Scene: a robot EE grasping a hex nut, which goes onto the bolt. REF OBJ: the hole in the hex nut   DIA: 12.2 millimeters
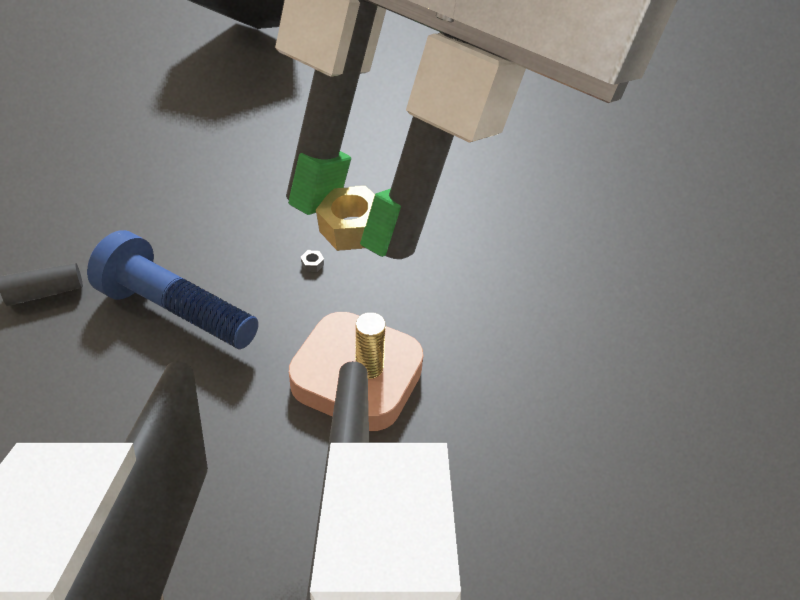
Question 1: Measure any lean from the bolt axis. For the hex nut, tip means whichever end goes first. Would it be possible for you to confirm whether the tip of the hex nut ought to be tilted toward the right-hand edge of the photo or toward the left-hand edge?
It ought to be tilted toward the left-hand edge.
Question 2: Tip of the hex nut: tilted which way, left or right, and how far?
5° to the right
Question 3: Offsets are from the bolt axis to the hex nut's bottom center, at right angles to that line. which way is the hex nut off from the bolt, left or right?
left
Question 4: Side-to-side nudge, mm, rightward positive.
7 mm
